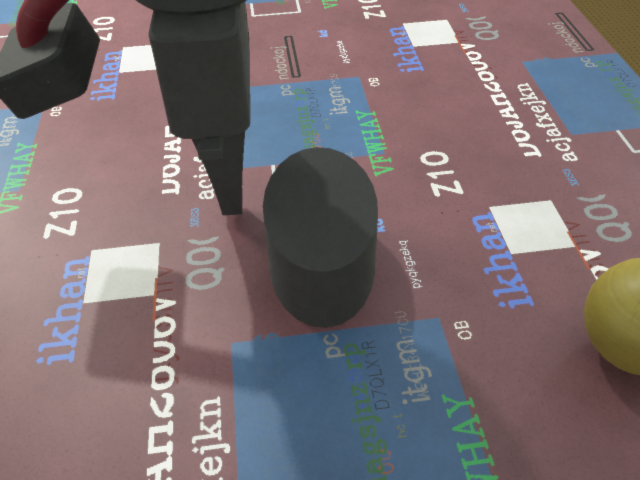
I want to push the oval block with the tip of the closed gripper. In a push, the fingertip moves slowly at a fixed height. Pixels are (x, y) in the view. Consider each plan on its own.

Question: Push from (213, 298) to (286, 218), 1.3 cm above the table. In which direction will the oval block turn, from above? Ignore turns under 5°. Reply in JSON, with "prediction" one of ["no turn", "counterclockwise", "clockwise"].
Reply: {"prediction": "clockwise"}

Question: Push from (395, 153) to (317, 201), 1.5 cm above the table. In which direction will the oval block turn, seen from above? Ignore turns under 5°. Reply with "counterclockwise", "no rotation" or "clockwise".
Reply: counterclockwise

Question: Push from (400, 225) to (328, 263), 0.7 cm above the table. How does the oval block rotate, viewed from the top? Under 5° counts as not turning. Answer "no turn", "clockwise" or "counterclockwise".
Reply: clockwise

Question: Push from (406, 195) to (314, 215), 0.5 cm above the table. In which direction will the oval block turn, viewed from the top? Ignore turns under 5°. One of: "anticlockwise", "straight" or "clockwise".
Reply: anticlockwise

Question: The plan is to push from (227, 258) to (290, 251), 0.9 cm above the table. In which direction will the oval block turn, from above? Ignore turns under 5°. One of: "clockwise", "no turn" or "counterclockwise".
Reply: no turn

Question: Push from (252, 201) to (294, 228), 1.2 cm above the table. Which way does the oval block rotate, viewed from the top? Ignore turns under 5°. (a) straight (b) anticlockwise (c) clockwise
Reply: a

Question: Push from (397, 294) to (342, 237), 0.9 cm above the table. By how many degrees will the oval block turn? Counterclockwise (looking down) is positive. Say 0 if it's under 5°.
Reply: 20

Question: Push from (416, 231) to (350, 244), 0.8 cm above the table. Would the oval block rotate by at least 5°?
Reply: No

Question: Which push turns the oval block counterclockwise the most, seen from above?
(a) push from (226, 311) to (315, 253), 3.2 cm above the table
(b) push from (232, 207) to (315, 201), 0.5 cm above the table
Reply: (a)
